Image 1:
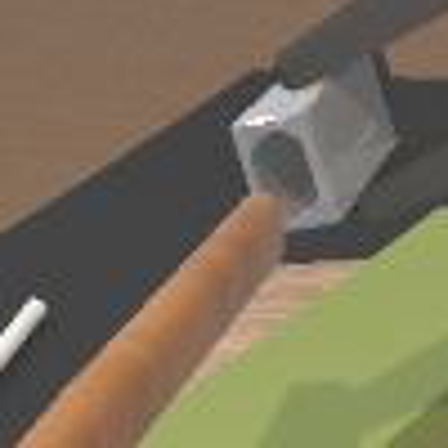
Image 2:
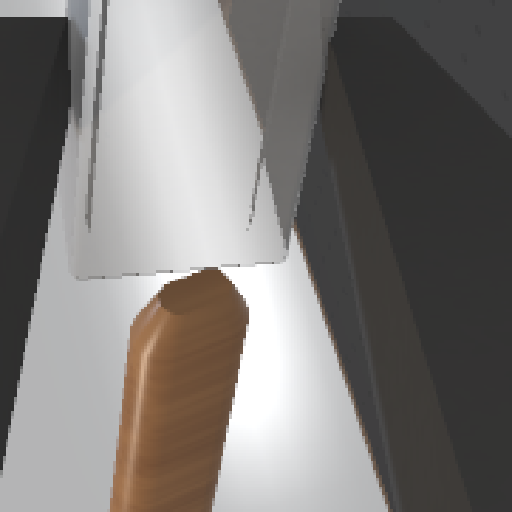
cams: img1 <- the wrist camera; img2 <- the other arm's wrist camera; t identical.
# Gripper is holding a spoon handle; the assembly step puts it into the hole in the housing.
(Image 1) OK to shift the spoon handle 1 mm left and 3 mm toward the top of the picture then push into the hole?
Not yet. Turn the spoon handle 18 degrees counterclockwise, as seen from its rear end. Then make that move, and slide it straight in.
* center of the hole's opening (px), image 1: (284, 174)
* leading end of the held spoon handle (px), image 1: (271, 219)
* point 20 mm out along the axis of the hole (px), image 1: (238, 226)
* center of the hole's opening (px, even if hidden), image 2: (169, 212)
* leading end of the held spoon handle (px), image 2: (195, 291)
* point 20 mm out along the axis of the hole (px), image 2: (148, 369)
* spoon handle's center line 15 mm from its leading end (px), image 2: (178, 400)
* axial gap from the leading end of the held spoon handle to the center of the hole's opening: 10 mm
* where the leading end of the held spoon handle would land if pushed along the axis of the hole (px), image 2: (207, 211)
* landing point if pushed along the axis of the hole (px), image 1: (292, 194)
